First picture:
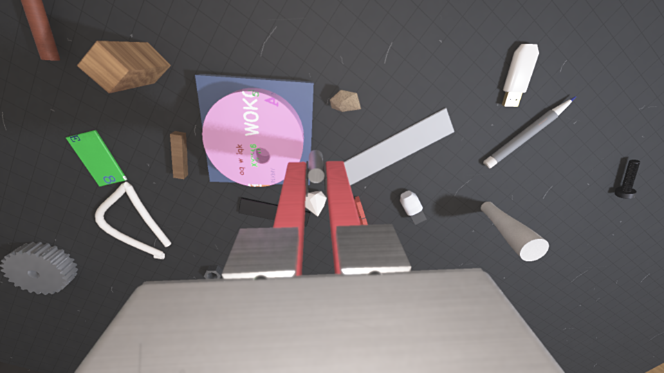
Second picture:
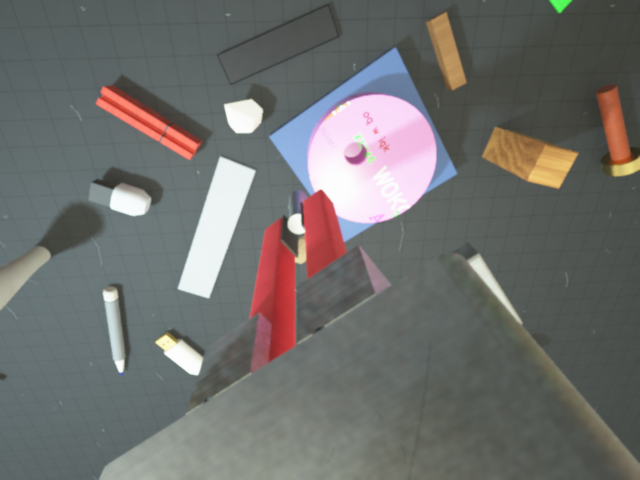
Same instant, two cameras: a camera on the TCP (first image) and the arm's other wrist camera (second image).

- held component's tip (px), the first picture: (315, 156)
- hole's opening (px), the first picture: (261, 156)
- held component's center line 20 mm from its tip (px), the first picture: (315, 166)
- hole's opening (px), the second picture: (356, 153)
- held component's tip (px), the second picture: (298, 198)
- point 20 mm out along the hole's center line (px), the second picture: (361, 162)
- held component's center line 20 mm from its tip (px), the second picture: (298, 211)
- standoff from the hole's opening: 2.7 mm
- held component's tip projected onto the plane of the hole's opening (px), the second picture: (298, 197)
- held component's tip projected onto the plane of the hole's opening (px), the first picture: (315, 155)
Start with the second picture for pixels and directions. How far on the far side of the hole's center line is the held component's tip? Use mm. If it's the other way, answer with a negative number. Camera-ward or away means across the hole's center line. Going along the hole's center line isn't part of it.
16.8
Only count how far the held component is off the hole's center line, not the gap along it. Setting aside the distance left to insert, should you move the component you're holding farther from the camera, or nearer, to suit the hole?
Nearer
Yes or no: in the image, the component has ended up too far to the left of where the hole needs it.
Yes
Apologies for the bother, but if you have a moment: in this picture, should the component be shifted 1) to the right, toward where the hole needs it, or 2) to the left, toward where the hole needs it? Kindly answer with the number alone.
1
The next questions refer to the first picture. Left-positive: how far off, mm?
-41.8 mm
